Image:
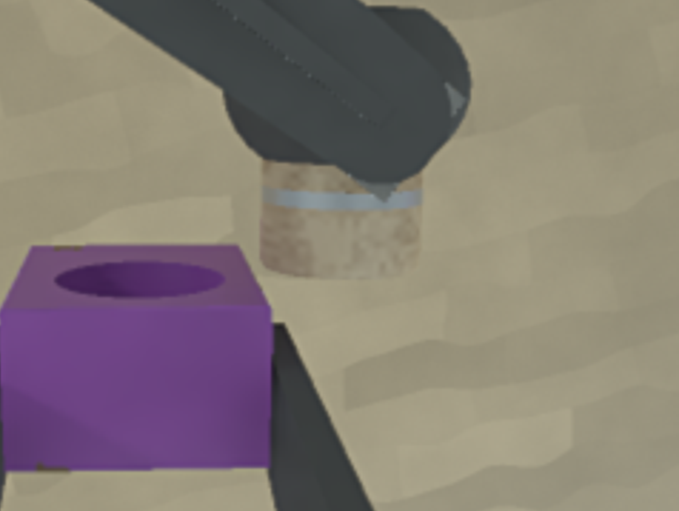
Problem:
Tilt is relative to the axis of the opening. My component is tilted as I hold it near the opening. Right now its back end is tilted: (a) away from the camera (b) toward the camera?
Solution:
a
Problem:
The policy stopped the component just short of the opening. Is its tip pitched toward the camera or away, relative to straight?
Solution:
Its tip is pitched toward the camera.
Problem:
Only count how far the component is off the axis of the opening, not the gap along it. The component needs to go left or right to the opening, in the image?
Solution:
Left
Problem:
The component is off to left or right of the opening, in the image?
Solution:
Right
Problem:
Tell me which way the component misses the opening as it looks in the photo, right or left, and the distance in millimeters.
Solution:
Right, 29.1 millimeters
